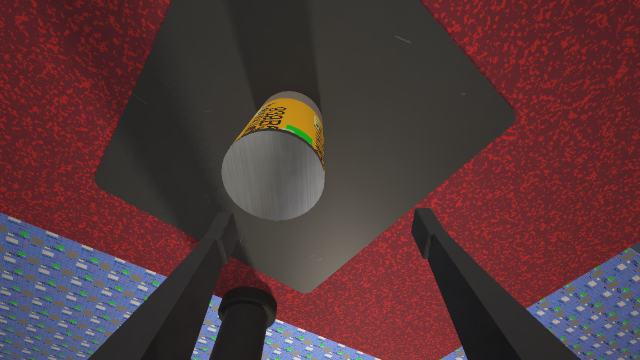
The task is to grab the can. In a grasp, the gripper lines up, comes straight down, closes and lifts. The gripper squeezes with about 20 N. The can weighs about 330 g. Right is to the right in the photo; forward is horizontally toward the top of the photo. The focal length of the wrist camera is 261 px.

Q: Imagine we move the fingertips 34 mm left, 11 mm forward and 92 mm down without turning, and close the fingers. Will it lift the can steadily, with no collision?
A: No
